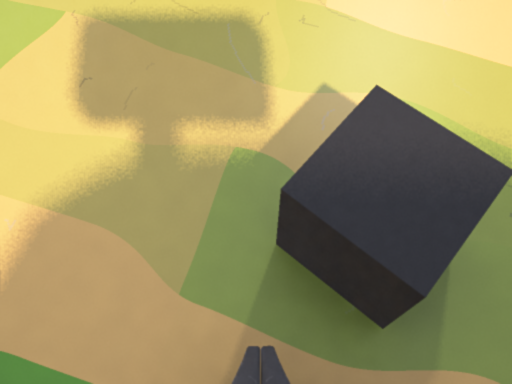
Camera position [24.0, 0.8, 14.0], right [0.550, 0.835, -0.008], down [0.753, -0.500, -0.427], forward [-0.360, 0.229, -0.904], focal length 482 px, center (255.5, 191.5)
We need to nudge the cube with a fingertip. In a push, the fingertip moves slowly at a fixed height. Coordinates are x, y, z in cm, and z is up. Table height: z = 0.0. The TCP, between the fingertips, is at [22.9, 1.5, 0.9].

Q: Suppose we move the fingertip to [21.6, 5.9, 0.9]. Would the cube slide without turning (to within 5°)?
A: Yes.

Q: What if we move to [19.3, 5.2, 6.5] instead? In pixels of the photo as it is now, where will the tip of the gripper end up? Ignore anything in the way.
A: [317, 63]
